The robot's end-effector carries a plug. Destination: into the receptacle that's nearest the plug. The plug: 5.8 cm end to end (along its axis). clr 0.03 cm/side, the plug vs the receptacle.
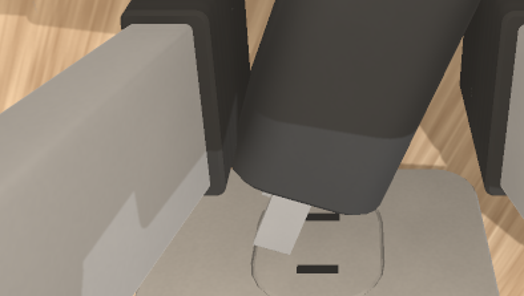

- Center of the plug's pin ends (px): (274,222)
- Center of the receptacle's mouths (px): (319,241)
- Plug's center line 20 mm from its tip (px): (312,130)
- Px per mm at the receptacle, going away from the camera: 4.1
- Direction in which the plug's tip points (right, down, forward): [-0.35, 0.83, 0.43]
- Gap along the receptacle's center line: 3.4 mm
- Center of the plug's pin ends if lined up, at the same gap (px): (318,226)
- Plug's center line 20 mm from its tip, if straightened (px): (268,124)

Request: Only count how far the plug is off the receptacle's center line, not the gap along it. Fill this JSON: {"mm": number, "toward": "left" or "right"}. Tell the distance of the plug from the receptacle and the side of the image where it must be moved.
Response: {"mm": 7.4, "toward": "right"}

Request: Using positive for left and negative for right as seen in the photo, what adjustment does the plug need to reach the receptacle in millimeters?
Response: -7.4 mm

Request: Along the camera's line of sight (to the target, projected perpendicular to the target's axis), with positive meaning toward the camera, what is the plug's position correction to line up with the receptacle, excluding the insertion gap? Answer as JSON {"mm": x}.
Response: {"mm": 1.9}

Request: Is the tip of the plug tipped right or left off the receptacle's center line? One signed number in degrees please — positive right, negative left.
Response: -20

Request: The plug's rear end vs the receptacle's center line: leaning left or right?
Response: Right

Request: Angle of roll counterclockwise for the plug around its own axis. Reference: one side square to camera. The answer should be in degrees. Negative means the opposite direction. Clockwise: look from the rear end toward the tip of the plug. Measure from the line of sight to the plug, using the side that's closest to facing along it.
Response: 10
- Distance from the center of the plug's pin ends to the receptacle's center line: 7.6 mm
